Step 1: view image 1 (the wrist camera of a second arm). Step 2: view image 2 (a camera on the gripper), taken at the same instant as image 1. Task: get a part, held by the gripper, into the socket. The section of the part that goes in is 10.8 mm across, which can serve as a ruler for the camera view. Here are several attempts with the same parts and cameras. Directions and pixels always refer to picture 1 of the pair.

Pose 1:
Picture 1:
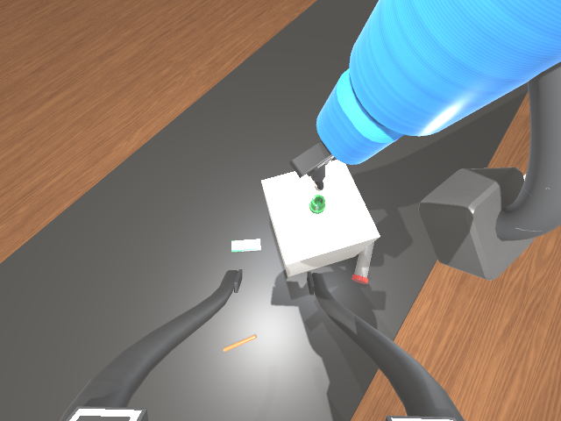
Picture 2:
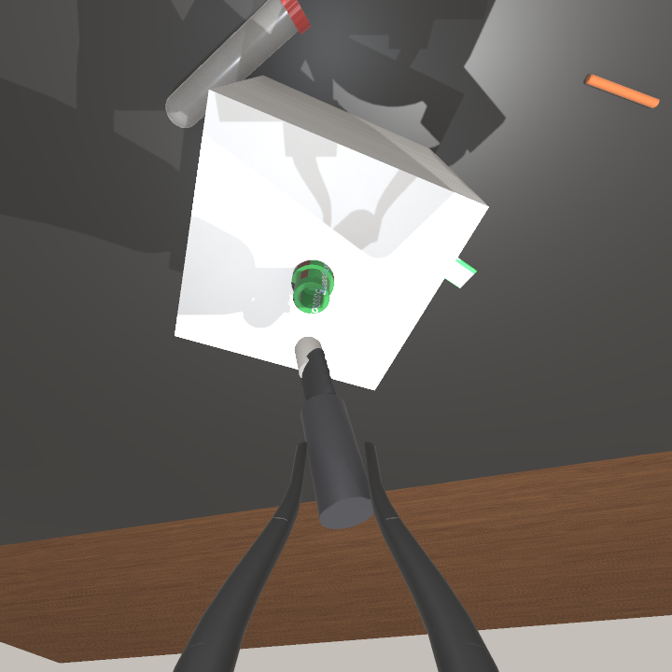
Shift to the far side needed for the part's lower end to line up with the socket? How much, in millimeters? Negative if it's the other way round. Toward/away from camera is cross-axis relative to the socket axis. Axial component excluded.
-2.1
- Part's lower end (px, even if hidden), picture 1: (319, 187)
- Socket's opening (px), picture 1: (318, 200)
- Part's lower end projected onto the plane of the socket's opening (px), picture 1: (316, 198)
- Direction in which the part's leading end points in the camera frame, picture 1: [0.21, 0.26, 0.94]

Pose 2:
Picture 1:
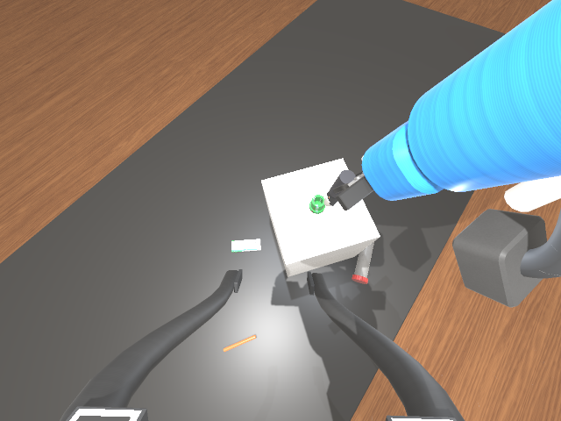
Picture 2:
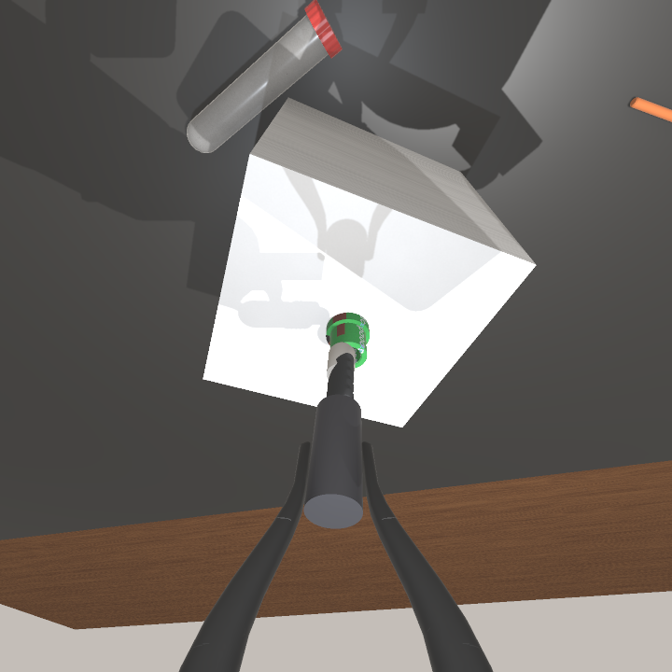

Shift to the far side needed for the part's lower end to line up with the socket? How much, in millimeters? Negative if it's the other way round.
4.2
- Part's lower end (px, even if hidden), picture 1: (327, 203)
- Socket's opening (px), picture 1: (318, 200)
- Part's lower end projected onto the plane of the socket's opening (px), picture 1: (326, 206)
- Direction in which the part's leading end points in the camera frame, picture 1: [-0.06, 0.31, 0.95]

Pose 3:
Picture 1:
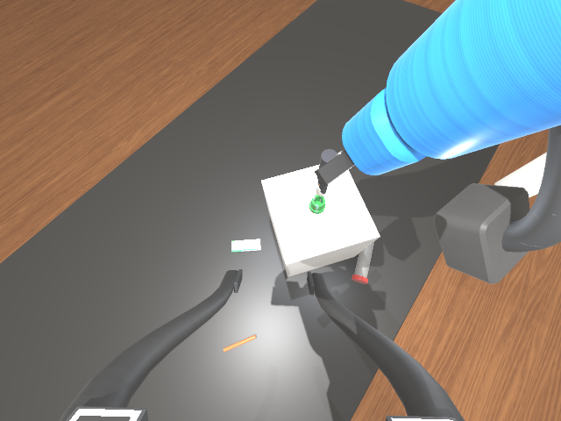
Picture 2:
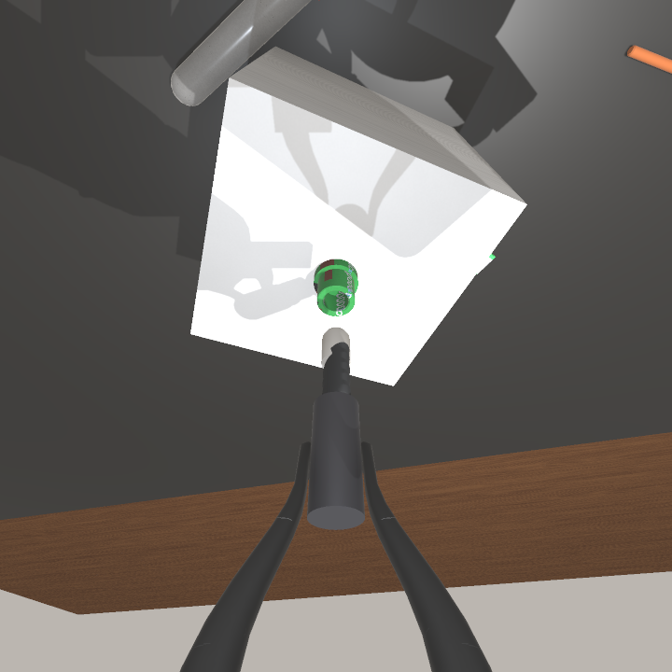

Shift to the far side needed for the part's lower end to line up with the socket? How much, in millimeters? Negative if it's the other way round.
0.0
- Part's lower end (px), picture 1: (320, 192)
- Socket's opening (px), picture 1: (318, 200)
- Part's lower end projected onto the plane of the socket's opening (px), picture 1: (318, 200)
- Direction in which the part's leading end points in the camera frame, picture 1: [0.05, 0.39, 0.92]

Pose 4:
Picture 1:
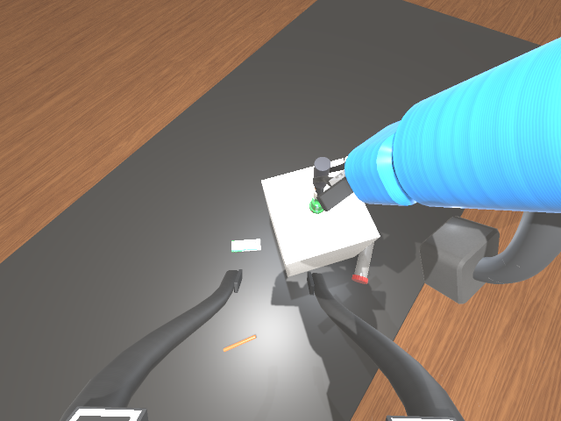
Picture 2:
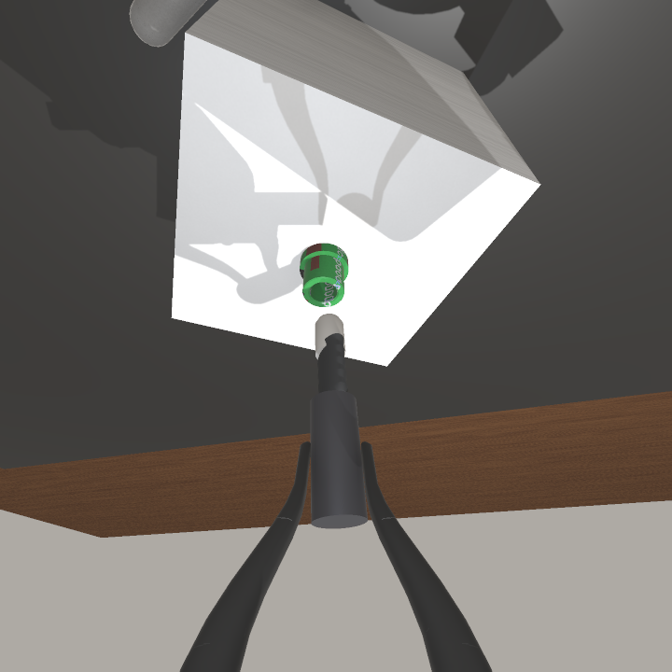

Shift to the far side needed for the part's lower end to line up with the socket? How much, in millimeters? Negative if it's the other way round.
1.4
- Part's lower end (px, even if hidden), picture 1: (317, 196)
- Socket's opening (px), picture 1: (318, 200)
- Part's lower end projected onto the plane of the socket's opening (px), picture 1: (316, 201)
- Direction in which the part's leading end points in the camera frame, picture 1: [0.09, 0.36, 0.93]

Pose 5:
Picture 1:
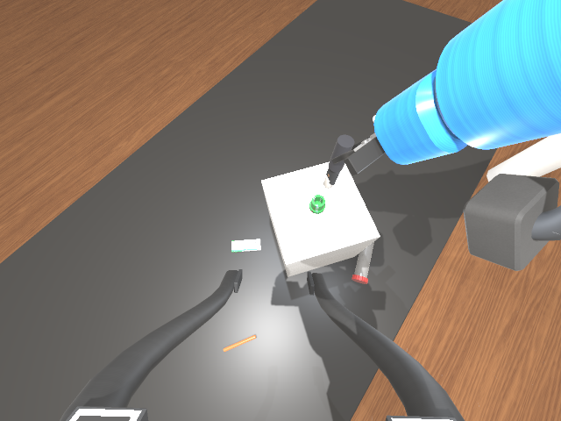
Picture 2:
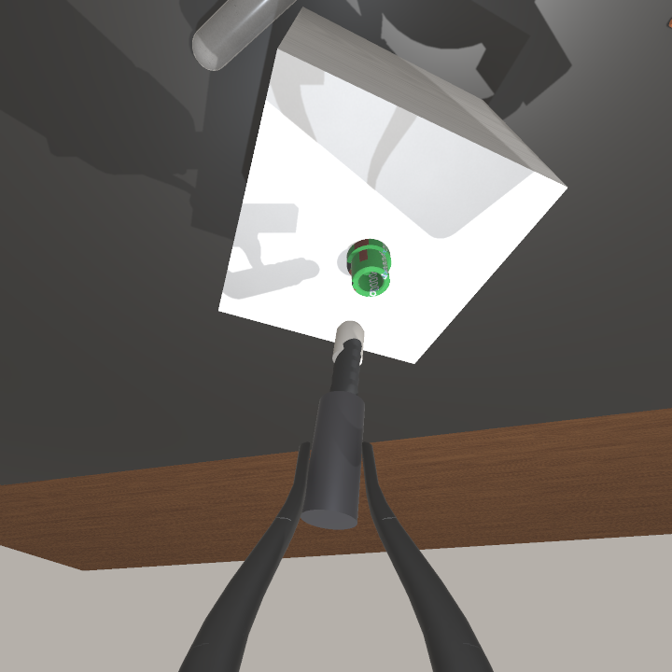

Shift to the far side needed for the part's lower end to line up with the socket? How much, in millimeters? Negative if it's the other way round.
-7.8
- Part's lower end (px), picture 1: (327, 185)
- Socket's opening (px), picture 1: (318, 200)
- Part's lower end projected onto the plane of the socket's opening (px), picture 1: (324, 196)
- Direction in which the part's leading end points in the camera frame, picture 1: [-0.04, 0.45, 0.89]

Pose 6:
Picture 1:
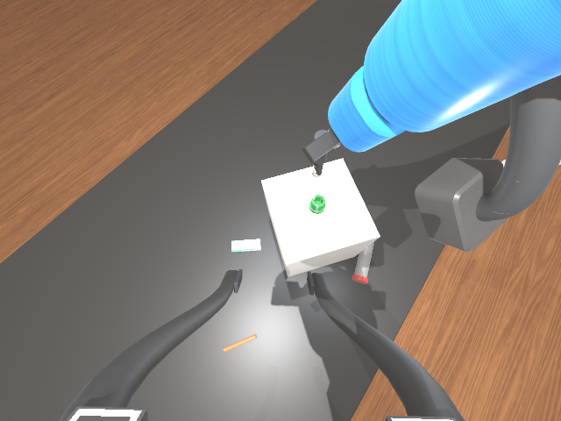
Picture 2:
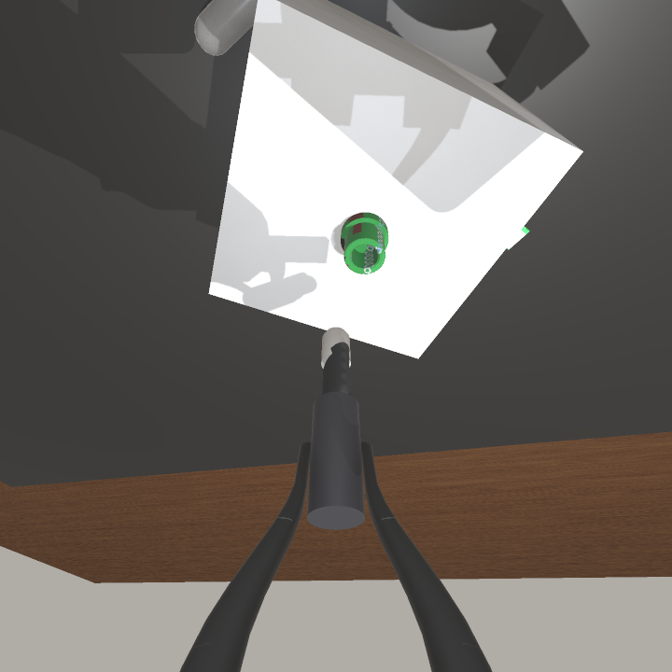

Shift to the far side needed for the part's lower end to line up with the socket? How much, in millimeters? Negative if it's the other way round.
-20.7
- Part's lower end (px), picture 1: (316, 174)
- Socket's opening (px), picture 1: (318, 200)
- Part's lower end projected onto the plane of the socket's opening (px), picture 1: (314, 185)
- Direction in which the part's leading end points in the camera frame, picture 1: [0.07, 0.34, 0.94]
